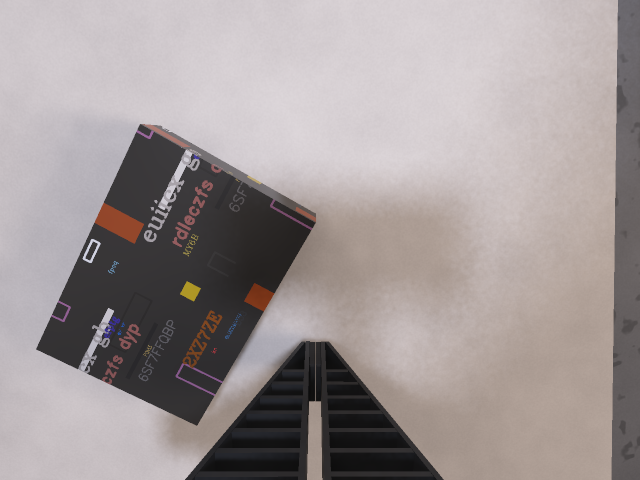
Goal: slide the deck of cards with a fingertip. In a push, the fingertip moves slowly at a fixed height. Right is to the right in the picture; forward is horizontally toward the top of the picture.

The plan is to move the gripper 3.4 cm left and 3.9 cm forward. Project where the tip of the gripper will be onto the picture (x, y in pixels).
[223, 263]

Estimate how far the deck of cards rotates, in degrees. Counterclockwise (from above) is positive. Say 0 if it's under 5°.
26

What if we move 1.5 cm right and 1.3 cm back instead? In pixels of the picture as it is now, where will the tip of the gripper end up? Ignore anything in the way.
[352, 387]

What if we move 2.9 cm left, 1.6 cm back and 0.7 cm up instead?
[238, 406]

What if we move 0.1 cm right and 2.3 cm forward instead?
[317, 303]

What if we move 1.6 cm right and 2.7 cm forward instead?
[356, 294]
